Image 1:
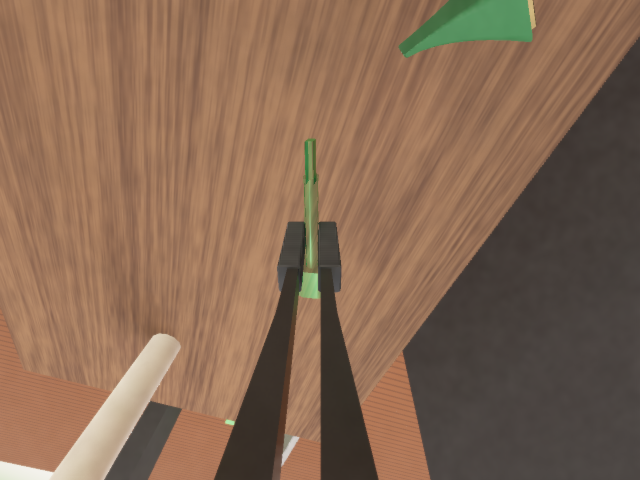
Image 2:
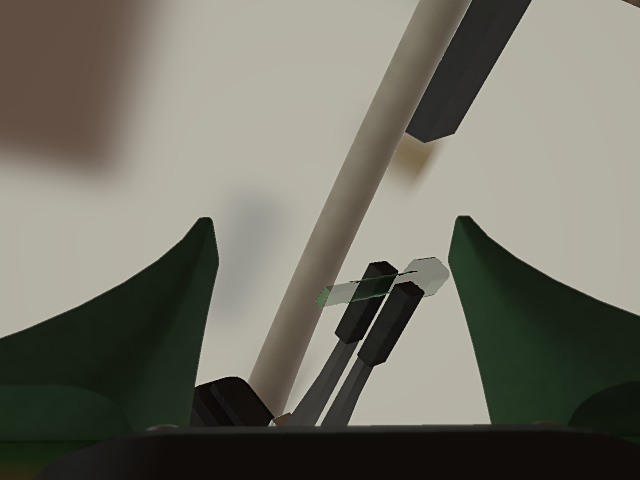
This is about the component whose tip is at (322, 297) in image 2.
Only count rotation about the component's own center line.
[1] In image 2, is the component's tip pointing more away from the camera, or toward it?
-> Toward

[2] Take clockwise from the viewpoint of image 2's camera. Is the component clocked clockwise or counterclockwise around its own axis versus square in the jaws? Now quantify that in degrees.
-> Clockwise, 9.8°
